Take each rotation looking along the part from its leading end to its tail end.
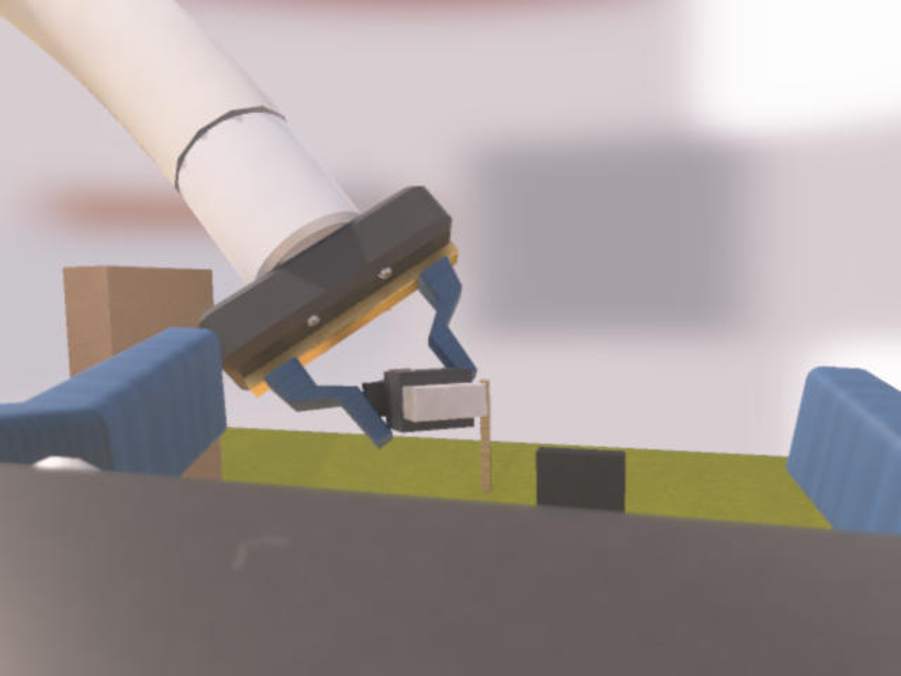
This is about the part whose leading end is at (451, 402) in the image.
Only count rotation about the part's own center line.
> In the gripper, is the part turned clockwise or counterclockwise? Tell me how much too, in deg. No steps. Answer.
Clockwise, 32°
